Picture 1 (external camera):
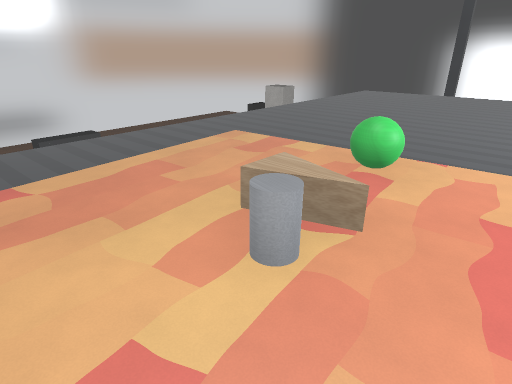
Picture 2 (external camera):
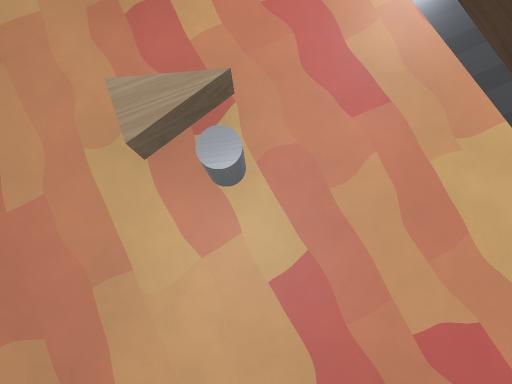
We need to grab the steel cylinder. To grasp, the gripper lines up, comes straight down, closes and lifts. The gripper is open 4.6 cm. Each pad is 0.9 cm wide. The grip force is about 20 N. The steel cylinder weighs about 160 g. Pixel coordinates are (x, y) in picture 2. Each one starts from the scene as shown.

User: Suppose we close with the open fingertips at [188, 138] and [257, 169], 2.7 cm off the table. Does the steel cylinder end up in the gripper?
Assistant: Yes

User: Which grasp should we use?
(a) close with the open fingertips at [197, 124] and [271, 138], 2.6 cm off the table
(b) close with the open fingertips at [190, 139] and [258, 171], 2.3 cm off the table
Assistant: (b)

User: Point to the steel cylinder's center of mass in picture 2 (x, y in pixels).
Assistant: [223, 158]
